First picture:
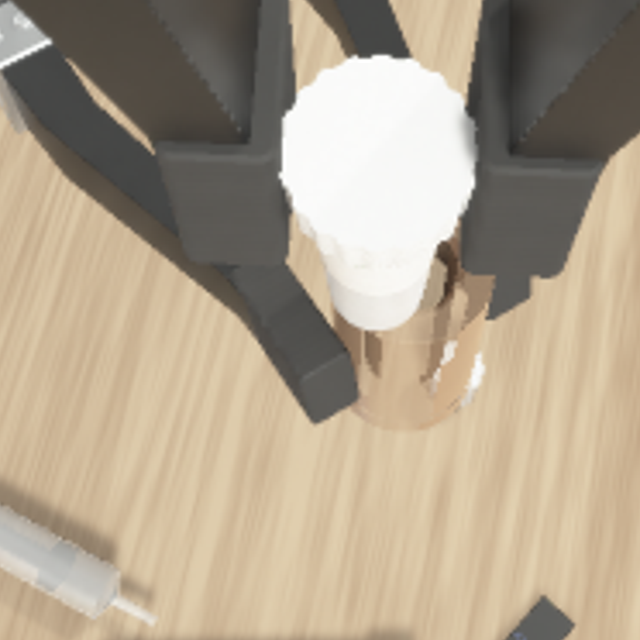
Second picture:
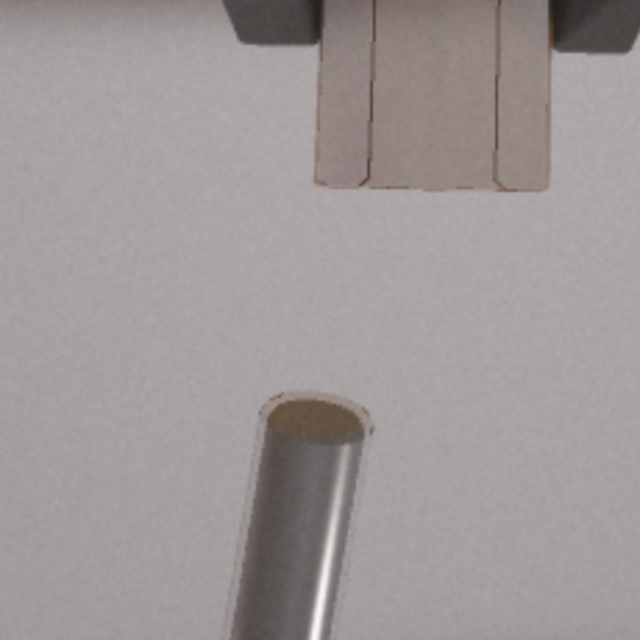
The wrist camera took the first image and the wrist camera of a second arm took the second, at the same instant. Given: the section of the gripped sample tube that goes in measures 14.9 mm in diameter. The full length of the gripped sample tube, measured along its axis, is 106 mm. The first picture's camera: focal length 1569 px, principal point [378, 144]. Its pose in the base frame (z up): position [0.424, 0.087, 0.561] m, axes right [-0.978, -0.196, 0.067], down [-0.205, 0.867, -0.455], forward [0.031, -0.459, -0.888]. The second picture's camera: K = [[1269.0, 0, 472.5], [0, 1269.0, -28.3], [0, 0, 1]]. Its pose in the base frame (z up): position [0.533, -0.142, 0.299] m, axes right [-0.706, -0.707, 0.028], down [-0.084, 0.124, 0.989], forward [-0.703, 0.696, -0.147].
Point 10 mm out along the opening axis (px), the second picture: [429, 270]
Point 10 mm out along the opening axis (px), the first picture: [415, 243]
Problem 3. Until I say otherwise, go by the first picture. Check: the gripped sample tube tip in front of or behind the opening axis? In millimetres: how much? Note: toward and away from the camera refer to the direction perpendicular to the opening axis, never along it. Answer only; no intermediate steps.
In front, 15 mm
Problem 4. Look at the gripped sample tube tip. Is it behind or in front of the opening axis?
In front
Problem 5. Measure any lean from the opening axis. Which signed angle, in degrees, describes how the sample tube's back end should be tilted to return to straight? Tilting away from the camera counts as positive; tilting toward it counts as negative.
+14°
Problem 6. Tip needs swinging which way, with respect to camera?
Toward the camera.
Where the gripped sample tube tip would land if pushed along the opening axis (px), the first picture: [373, 343]
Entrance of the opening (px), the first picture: [413, 264]
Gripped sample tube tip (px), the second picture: [318, 411]
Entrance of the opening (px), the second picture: [431, 188]
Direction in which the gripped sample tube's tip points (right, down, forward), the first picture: [0.00, 0.20, 0.98]
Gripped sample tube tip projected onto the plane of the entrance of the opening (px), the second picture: [327, 185]
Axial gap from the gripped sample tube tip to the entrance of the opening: 29 mm
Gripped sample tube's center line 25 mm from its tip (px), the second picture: [286, 599]
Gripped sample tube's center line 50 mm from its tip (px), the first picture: [377, 238]
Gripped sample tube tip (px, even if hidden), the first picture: [376, 284]
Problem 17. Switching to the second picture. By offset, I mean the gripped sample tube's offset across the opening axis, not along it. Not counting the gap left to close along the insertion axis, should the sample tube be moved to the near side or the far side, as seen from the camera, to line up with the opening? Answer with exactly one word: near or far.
near
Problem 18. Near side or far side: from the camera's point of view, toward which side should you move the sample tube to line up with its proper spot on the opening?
Near side
